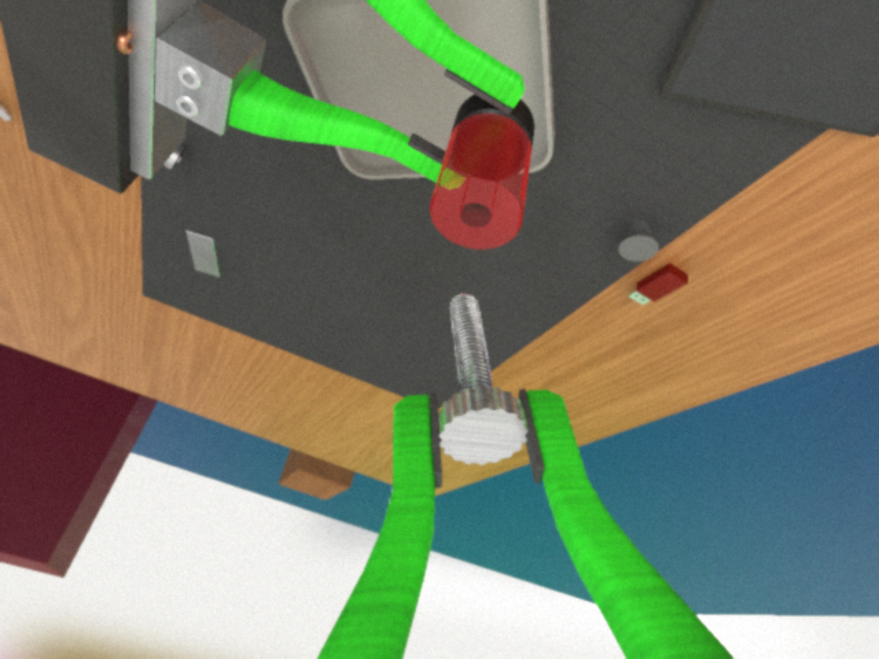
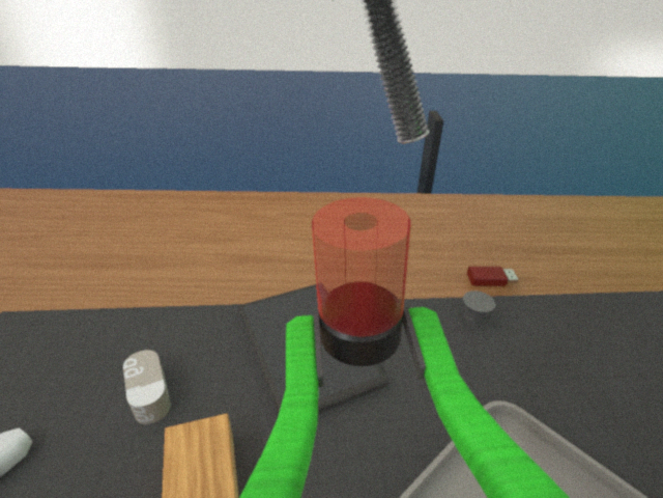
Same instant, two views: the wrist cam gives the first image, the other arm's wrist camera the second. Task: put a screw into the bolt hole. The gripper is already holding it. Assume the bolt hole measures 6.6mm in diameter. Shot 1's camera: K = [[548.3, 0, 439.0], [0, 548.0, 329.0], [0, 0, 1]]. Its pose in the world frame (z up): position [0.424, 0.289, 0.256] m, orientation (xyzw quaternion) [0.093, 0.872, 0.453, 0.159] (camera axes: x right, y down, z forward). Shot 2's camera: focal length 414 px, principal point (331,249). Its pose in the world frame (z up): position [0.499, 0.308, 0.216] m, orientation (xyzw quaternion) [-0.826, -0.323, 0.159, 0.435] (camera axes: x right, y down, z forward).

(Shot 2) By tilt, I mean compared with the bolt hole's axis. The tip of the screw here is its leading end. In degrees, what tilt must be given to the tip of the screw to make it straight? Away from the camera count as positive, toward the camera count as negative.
+3°
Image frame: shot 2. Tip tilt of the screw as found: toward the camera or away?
As found, the tip is tilted 3° toward the camera.
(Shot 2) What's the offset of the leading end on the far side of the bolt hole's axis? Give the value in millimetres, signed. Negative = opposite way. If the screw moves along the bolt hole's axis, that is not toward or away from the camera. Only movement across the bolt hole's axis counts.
7.3
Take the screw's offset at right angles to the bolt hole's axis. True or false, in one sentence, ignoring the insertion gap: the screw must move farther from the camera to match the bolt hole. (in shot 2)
False, it must not move farther from the camera.
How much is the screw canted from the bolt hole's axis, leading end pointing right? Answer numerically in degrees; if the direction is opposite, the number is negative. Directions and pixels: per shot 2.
18
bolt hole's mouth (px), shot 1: (475,215)
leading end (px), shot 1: (463,304)
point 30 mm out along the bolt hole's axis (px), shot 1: (451,330)
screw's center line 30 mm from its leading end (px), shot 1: (480,415)
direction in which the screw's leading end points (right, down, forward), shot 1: [-0.06, -0.65, 0.75]
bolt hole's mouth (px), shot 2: (360,221)
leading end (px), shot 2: (413,137)
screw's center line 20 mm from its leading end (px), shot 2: (383,21)
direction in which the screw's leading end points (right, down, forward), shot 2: [0.34, 0.81, 0.47]
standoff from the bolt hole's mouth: 14.2 mm
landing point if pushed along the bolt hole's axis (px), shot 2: (408,203)
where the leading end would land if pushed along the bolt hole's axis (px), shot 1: (473,255)
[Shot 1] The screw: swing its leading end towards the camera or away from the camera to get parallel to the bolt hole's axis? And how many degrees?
towards, 14 degrees
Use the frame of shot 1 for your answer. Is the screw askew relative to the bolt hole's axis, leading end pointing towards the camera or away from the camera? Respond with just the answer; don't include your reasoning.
away
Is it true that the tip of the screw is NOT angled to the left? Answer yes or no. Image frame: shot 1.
no
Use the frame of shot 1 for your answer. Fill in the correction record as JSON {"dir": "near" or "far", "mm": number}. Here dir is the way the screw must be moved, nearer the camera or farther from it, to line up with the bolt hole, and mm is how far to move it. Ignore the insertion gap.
{"dir": "near", "mm": 11.7}
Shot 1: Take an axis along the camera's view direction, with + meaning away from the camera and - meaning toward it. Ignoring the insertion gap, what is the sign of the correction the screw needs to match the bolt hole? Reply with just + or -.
-
